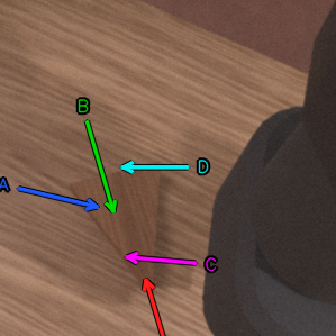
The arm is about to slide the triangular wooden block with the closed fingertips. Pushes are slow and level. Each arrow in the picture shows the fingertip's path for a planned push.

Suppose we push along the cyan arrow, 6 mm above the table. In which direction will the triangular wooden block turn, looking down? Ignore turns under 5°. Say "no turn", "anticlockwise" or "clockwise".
anticlockwise
